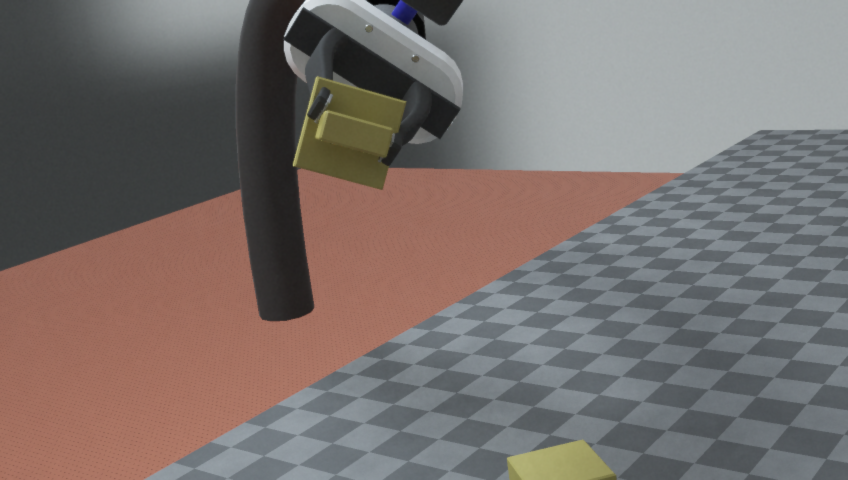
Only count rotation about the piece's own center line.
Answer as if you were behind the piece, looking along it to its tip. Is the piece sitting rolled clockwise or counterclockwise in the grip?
clockwise
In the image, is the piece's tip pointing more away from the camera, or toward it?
toward
